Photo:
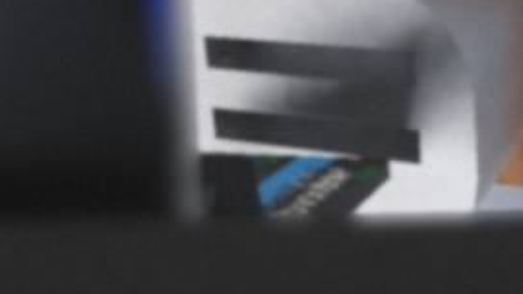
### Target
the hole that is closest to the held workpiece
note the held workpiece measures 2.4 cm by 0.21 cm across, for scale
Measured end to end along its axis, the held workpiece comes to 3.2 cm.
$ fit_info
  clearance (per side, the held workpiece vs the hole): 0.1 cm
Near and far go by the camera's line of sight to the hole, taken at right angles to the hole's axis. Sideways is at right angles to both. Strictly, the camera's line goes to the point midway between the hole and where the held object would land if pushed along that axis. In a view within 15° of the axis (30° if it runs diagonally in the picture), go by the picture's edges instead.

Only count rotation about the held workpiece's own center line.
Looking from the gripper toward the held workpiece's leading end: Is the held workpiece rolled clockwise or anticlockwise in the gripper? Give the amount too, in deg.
8 degrees anticlockwise
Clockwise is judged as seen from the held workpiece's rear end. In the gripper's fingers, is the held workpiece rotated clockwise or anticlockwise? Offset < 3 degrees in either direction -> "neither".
Anticlockwise
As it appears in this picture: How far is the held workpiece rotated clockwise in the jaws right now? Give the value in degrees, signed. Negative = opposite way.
-8
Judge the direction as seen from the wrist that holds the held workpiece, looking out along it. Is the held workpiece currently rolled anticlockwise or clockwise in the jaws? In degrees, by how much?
8 degrees anticlockwise
